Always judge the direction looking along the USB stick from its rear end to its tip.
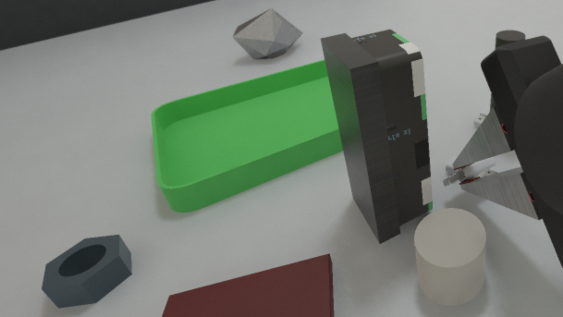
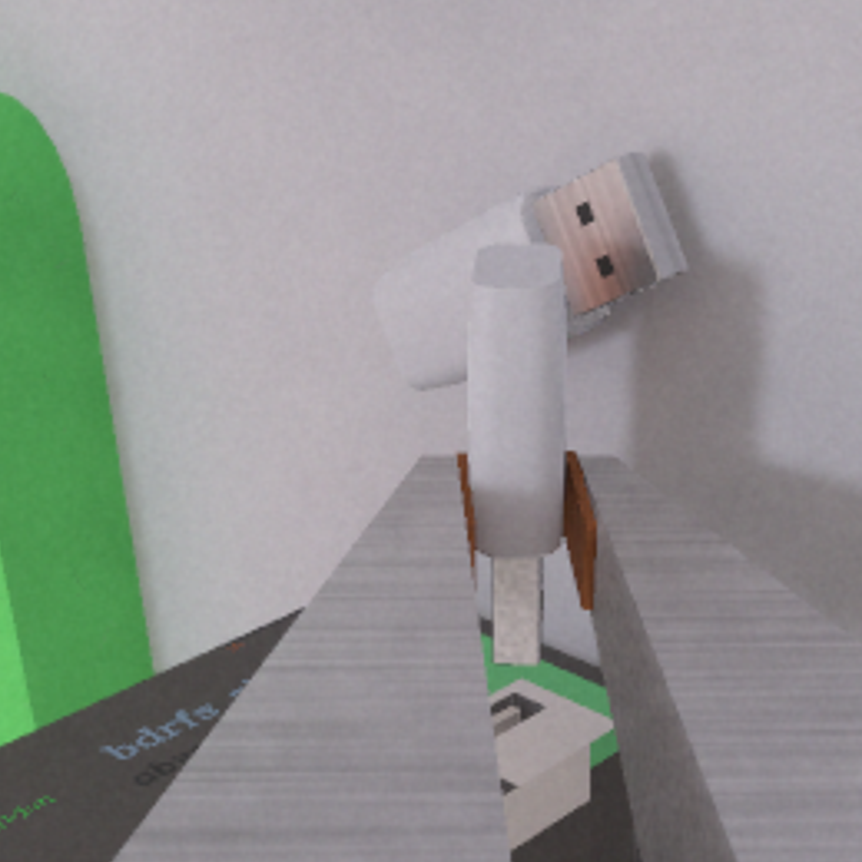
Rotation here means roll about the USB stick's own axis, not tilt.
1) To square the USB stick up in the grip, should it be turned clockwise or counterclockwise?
Counterclockwise
